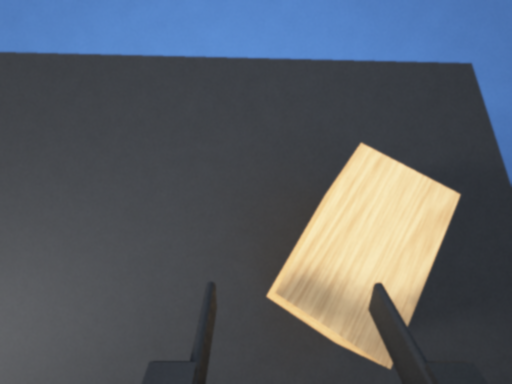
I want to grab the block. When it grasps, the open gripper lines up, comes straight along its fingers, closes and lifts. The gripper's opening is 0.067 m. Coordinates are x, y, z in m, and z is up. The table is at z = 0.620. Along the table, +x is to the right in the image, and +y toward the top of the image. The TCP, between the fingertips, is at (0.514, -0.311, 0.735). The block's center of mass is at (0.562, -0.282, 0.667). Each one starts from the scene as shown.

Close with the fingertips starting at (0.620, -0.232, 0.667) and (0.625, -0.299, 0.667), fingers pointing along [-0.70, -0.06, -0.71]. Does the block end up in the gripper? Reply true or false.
false

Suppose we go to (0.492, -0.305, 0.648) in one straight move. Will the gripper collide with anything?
Yes.

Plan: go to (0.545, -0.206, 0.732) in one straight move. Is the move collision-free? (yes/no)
yes
